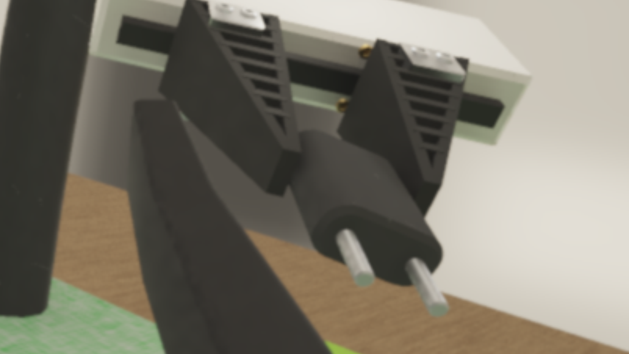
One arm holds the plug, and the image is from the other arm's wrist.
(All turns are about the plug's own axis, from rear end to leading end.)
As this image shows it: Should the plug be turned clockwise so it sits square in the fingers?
No

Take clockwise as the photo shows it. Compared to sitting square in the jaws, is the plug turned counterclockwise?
No

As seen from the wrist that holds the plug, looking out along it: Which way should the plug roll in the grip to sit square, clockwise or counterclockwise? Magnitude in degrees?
Clockwise, 12°

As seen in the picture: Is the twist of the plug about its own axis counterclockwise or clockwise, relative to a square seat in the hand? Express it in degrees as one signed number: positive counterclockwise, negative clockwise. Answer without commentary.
-12
